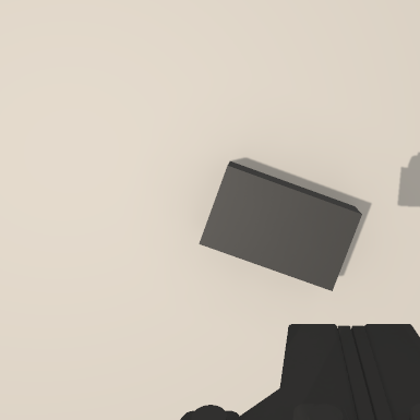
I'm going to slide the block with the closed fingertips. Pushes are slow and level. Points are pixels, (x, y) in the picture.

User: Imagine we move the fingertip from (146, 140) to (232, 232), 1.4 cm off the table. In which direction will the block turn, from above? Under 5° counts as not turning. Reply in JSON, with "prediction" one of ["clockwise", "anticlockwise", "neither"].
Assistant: {"prediction": "anticlockwise"}
